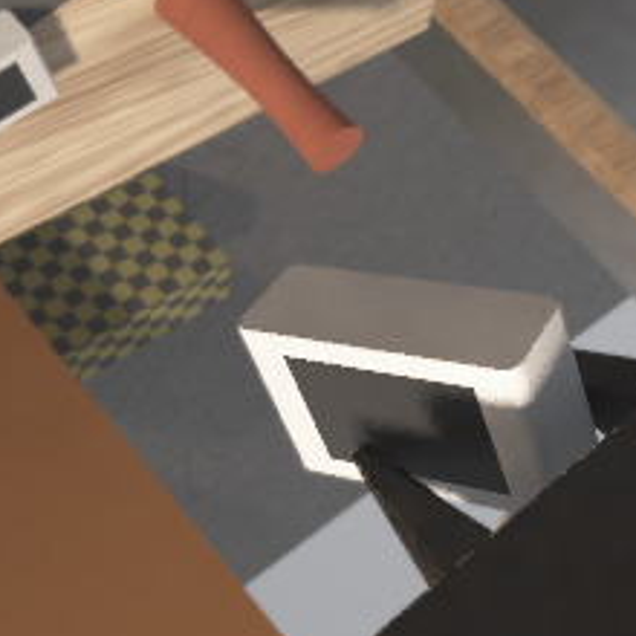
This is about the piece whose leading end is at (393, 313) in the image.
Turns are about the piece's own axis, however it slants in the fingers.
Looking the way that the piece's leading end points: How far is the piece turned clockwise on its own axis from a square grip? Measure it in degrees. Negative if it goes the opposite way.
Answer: 23
